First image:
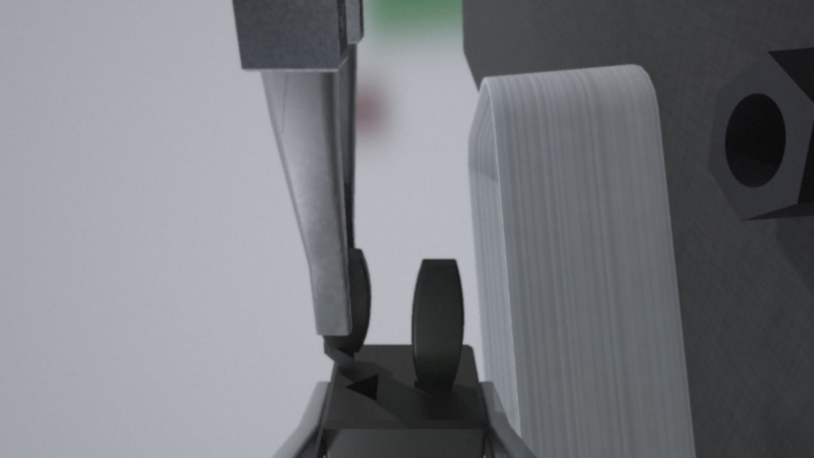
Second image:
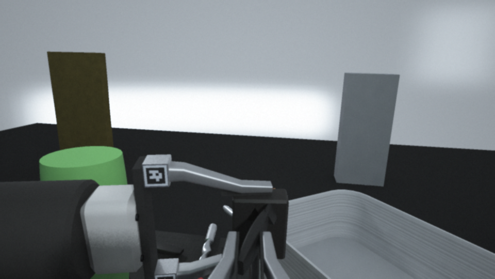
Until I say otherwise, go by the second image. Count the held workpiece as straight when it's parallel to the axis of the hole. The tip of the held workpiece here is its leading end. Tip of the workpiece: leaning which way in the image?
Right
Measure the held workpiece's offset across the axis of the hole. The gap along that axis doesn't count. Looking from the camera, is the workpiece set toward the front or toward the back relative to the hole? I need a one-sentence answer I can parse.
It is set toward the front.
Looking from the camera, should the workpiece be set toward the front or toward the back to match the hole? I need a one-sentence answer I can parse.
It should be set toward the back.
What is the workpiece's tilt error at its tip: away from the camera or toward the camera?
The tip is off by 3° toward the camera.
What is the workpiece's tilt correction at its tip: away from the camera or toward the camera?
The tip needs 3° away from the camera.
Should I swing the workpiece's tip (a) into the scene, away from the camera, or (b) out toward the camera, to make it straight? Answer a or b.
a
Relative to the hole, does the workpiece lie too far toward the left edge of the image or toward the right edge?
It lies too far toward the right edge.
